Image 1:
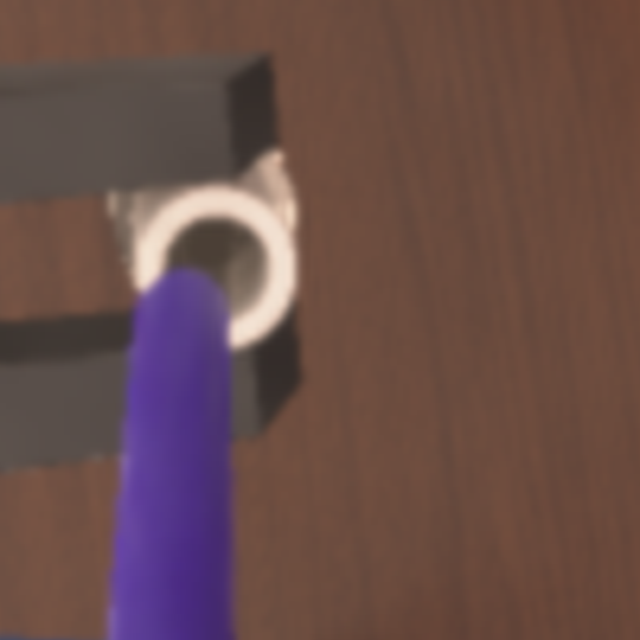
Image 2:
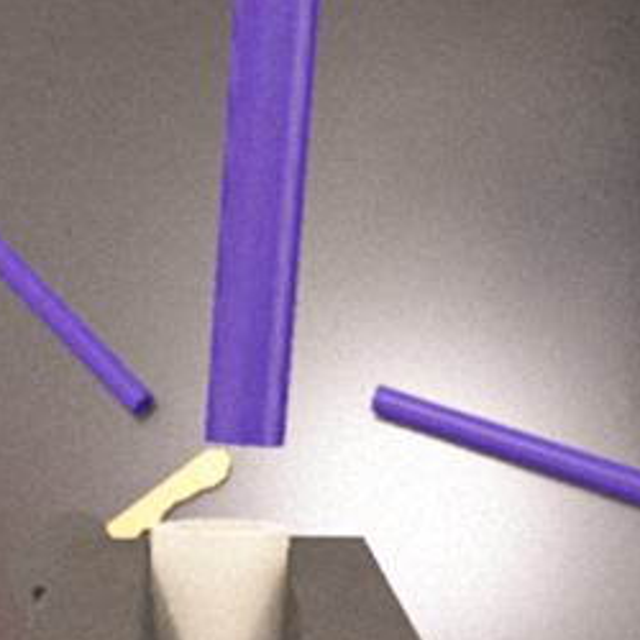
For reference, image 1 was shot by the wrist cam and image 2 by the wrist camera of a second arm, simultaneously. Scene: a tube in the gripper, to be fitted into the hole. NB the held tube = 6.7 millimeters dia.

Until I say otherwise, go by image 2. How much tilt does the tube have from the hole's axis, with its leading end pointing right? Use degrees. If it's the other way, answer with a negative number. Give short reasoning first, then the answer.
Leading end at [244, 442]
20 mm back along its center line: [263, 192]
If it were straight, that would be at [246, 193]
The difference has a component of 16.1 px right
At about 12.49 px/mm, that's 16.1 / 12.49 = 1.3 mm
Its tail end leans asin(1.3 / 20) = 4° that way, so its leading end points left
Answer: -4
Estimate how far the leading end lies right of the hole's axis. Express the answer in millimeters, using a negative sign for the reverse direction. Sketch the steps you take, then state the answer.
Leading end at [244, 442], hole at [219, 527]
Gap along the axis ≈ 7.3 mm
Pushed straight in, it lands at [243, 531]
Its miss has a component of 24.1 px right
Scale that way ≈ 11.91 px/mm
Offset = 24.1 / 11.91 = 2.0 mm
Answer: 2.0
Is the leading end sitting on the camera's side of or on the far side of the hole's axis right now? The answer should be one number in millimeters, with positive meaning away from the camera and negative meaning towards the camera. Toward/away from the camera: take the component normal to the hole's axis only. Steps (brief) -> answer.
Leading end at [244, 442], hole at [219, 527]
Gap along the axis ≈ 7.3 mm
Pushed straight in, it lands at [243, 531]
Its miss has a component of 3.6 px towards the camera
Scale that way ≈ 1.26 px/mm
Offset = 3.6 / 1.26 = 2.9 mm
Answer: -2.9
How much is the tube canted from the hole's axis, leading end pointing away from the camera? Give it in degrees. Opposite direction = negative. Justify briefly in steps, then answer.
If it were straight, the tube would be seen about 87° from end-on
It's seen about 85° from end-on
Its tail end leans 87 - 85 = 2° towards the camera, so its leading end points away from the camera
Answer: 2
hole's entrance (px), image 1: [216, 269]
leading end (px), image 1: [182, 316]
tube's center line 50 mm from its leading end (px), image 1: [176, 503]
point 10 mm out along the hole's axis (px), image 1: [221, 290]
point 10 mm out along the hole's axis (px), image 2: [220, 408]
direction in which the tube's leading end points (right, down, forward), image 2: [-0.07, 0.98, 0.18]
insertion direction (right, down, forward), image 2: [-0.01, 0.99, 0.15]
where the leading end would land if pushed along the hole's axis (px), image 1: [179, 301]
